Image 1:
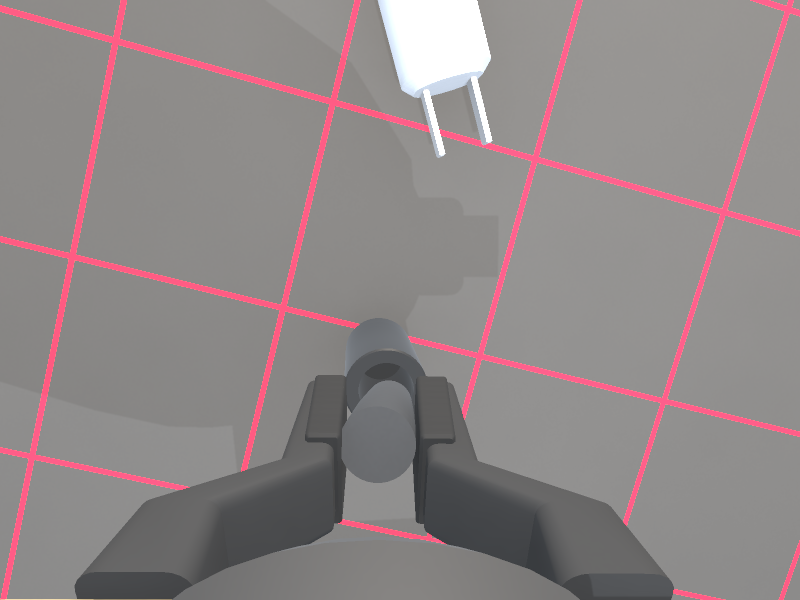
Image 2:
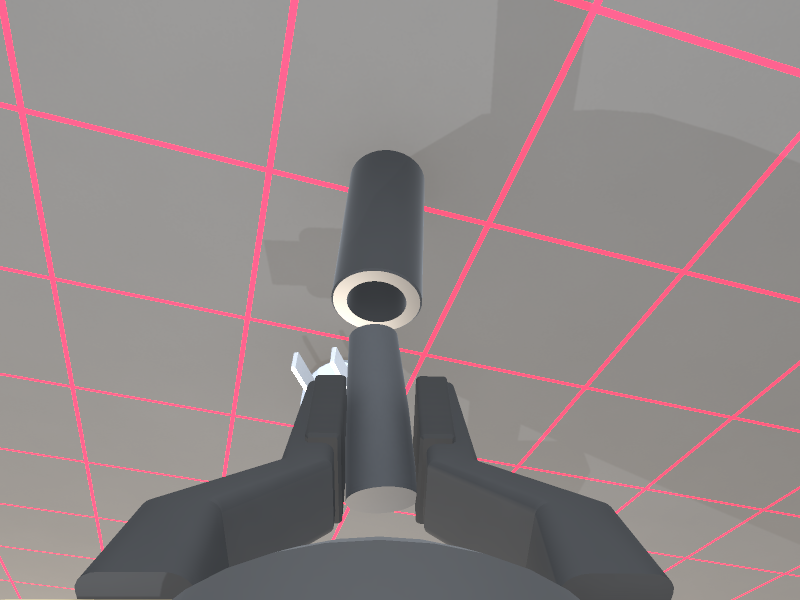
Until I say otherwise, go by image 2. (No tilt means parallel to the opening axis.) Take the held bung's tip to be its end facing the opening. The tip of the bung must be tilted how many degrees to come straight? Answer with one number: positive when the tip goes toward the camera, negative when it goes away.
-5°
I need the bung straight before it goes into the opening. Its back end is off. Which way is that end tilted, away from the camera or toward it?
Away from the camera.
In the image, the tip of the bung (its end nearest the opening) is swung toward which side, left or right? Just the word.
left
